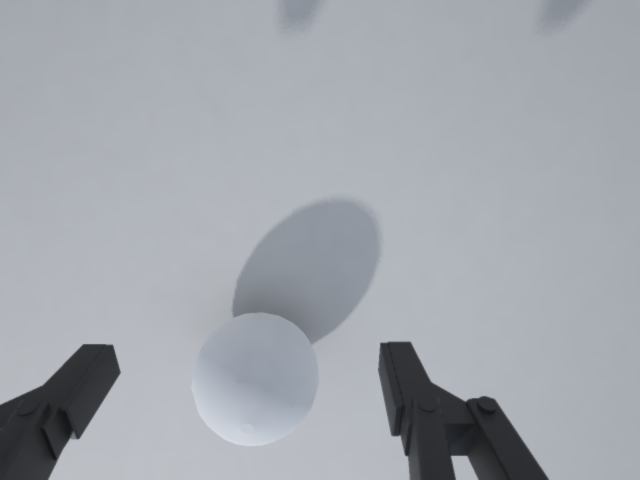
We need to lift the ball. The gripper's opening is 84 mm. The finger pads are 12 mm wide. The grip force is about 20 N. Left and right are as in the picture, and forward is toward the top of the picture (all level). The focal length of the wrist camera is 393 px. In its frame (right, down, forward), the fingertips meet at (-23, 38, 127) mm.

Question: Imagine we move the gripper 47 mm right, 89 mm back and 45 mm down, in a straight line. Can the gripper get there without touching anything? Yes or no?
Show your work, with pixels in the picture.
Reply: Path of the gripper's tip: (248, 357) to (366, 431)
Height above the table: 84 mm to 38 mm
After 58 mm, a finger hits the ball at (225, 415).
Answer: No

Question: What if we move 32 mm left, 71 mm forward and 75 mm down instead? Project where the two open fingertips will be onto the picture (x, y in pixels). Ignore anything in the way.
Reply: (88, 102) and (288, 102)

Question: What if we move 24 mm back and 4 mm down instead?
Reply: (136, 402) and (372, 400)

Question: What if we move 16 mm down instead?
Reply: (138, 328) and (372, 326)

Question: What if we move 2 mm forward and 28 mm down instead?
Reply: (150, 303) and (368, 302)
